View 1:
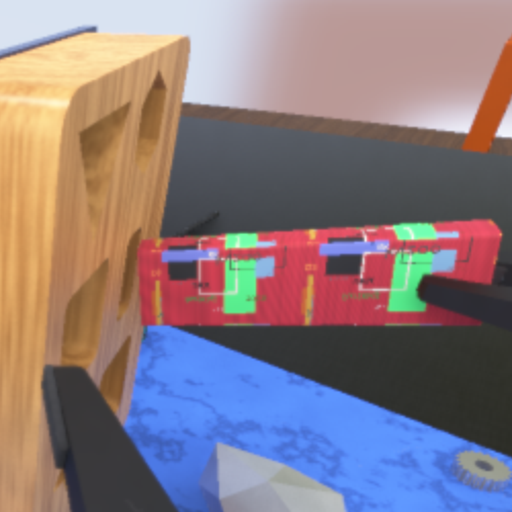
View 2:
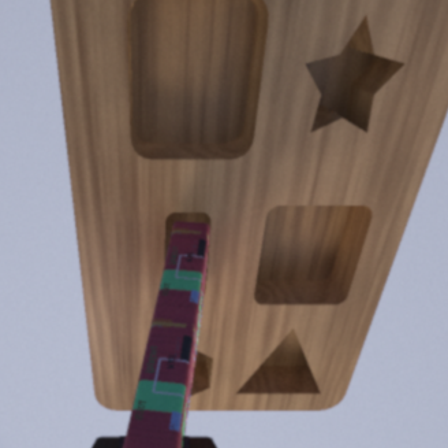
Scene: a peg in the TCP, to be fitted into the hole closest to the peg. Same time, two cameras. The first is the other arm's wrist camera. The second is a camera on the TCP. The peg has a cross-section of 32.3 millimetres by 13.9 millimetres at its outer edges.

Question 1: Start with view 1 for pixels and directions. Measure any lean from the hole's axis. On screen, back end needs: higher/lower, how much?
Lower, 13.4°
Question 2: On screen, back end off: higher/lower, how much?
Higher, 13.4°
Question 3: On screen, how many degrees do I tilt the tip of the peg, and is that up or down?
13.4°, up
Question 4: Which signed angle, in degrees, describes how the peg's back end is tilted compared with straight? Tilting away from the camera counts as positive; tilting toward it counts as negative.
+3.1°
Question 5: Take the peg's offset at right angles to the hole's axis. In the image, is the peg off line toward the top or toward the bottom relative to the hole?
Toward the bottom
